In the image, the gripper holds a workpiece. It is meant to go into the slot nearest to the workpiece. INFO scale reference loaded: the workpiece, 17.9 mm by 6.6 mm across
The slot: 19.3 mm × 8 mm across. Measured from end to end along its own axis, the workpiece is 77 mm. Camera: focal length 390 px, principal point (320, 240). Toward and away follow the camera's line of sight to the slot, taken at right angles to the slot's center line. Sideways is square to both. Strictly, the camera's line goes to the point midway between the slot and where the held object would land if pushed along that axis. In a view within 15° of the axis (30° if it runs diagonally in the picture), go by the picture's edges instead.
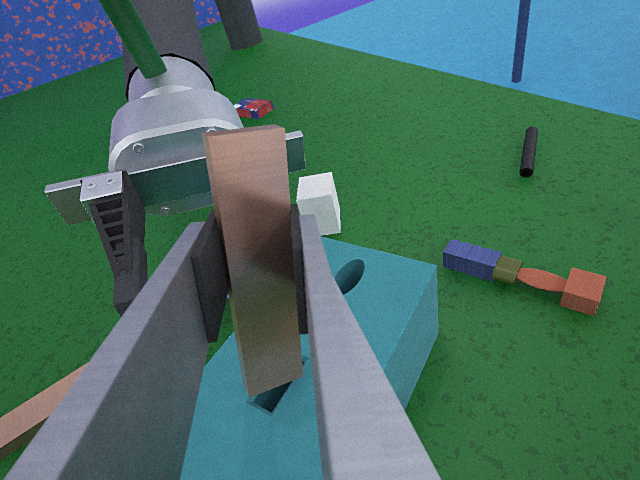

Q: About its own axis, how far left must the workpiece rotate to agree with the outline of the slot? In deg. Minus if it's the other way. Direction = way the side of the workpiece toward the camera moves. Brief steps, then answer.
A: Across its tip, its midline runs from (245, 390) to (299, 370)
Matched to the slot, that would run from (254, 399) to (290, 362)
So it's rolled about 29° left
Answer: -29
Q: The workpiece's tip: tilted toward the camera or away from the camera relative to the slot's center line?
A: toward
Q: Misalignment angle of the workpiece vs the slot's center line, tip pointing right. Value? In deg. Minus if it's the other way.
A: -16
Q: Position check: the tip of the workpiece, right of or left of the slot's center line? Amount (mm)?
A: left, 1.5 mm
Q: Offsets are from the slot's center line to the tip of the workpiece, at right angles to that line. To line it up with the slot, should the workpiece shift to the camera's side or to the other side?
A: the other side
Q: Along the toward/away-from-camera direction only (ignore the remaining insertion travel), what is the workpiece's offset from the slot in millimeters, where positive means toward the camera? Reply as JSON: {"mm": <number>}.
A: {"mm": 2.1}
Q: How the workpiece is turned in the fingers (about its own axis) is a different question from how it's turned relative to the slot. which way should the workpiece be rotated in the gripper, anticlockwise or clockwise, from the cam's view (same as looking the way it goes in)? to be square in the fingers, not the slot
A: clockwise
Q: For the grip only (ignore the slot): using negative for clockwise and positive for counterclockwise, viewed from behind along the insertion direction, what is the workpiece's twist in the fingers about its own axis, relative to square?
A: 22°
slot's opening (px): (278, 379)
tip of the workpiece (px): (273, 380)
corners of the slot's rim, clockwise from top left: (285, 351), (304, 359), (270, 410), (251, 400)
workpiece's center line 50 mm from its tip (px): (256, 236)
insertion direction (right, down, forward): [0.21, 0.74, 0.64]
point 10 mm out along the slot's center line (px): (269, 363)
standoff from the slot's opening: 4.3 mm
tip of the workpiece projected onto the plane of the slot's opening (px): (277, 386)
